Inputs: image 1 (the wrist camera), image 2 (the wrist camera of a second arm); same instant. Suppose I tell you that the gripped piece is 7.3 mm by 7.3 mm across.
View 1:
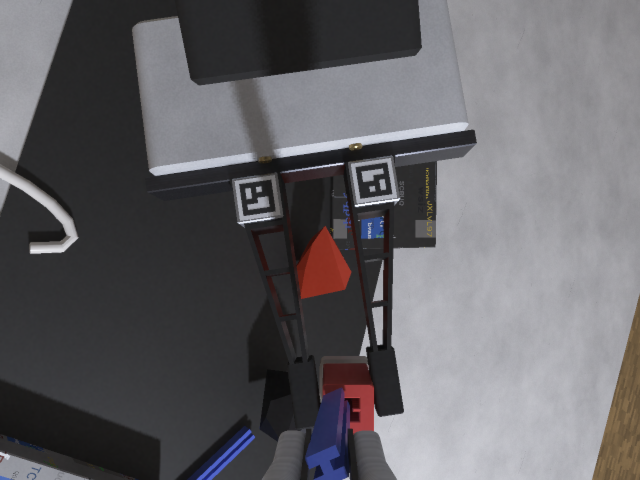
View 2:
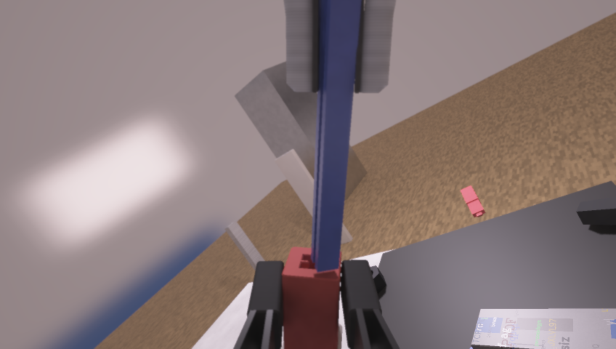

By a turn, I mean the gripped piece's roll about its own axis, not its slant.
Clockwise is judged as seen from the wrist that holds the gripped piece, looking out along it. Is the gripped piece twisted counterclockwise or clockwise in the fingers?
Counterclockwise
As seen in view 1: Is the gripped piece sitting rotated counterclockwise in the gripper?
Yes
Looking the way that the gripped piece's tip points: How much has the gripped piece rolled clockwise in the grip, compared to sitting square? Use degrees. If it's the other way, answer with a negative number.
-23
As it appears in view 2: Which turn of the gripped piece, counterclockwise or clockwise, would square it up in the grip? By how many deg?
23 degrees clockwise
